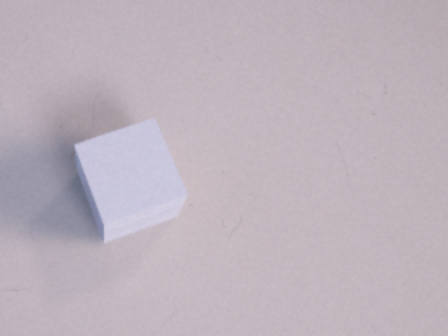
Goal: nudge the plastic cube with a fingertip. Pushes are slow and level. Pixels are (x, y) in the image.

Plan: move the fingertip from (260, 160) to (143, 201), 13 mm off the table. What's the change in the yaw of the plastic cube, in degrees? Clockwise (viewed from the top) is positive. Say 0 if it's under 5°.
49
